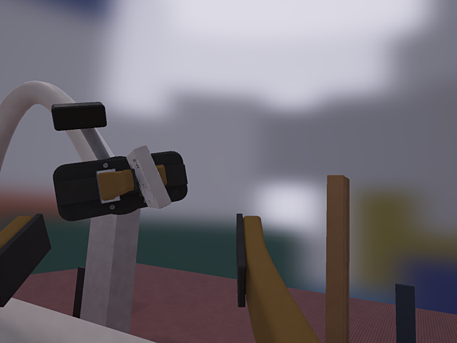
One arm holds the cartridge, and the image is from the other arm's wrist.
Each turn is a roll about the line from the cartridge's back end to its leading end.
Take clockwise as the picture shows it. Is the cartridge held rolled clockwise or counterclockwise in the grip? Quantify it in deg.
counterclockwise, 14°

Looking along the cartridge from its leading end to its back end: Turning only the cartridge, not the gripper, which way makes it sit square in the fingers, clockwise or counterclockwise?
clockwise

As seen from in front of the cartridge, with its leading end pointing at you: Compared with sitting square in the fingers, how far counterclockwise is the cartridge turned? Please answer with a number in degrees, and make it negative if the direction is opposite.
14
